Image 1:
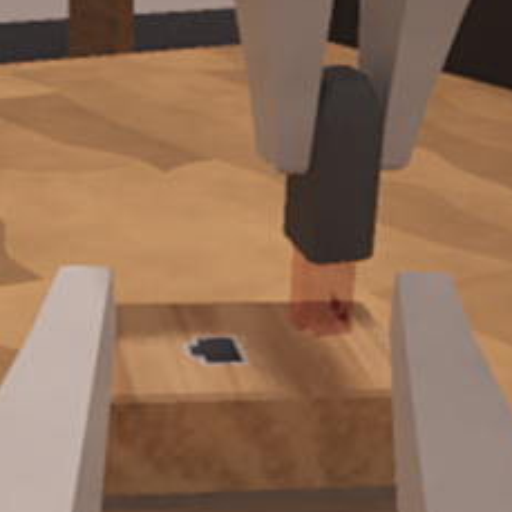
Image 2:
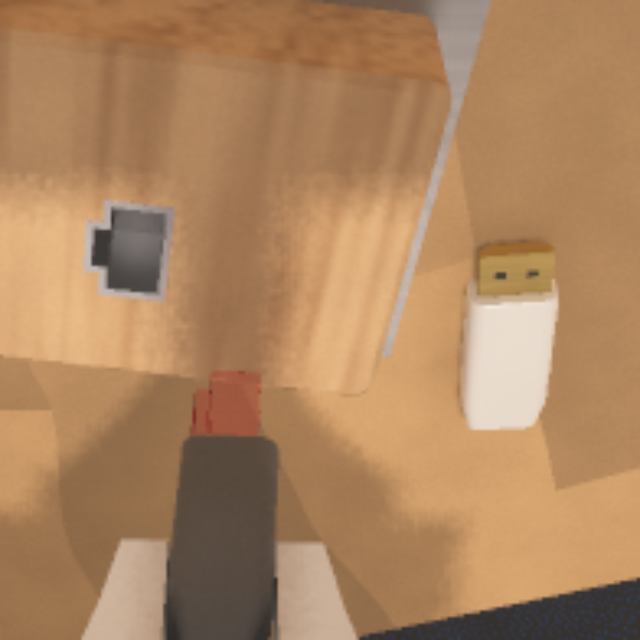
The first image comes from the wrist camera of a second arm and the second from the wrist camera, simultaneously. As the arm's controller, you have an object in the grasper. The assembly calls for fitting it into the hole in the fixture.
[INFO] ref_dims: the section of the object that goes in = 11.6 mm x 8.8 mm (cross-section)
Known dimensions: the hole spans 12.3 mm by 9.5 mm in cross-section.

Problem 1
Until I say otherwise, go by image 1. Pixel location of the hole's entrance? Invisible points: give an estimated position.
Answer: [219, 350]

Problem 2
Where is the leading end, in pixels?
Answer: [321, 322]

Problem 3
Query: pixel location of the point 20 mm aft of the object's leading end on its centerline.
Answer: [329, 220]

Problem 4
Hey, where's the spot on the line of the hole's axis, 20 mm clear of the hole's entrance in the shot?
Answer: [225, 252]

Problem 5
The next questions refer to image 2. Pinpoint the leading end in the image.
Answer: [235, 403]

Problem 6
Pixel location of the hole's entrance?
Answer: [135, 252]

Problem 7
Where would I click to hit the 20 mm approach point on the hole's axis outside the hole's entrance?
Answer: [125, 341]

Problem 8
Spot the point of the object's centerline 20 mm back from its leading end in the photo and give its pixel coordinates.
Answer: [227, 508]

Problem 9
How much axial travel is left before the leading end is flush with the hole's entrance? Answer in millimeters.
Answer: 11.4 mm

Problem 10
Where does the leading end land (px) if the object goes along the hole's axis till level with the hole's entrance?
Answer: [236, 353]

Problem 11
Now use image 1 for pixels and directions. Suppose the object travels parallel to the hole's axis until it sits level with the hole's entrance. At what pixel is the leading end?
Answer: [316, 379]

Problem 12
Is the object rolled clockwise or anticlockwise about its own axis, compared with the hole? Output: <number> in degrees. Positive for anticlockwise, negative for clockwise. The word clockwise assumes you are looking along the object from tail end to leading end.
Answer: 7

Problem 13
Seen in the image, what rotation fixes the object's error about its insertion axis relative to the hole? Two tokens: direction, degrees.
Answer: clockwise 7

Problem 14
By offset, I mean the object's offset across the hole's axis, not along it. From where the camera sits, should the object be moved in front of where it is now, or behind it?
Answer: behind

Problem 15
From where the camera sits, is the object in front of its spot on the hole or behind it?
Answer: in front

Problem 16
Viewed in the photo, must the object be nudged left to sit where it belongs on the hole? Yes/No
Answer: Yes

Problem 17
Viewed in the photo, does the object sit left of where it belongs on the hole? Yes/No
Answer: No

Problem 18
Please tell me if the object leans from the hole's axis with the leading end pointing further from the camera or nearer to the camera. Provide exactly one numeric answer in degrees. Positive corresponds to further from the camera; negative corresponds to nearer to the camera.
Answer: 4

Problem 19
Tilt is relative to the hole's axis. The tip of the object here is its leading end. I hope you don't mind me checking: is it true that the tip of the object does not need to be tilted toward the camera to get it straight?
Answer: No

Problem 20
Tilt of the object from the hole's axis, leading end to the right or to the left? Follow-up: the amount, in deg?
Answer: Right, 1 deg
